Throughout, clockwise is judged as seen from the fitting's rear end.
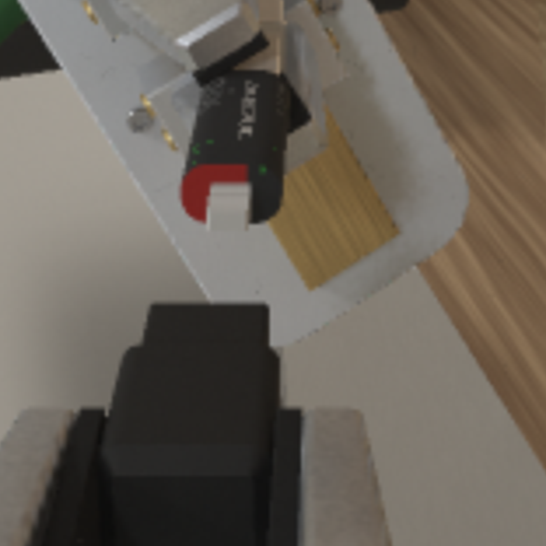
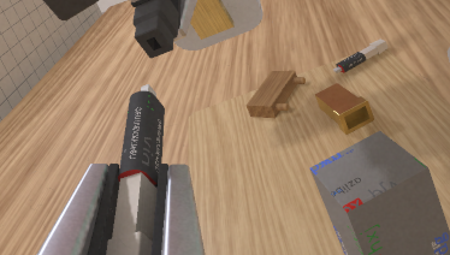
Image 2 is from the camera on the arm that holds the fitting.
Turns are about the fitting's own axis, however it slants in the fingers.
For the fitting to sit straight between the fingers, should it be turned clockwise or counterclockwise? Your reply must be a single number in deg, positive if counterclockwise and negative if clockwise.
-28
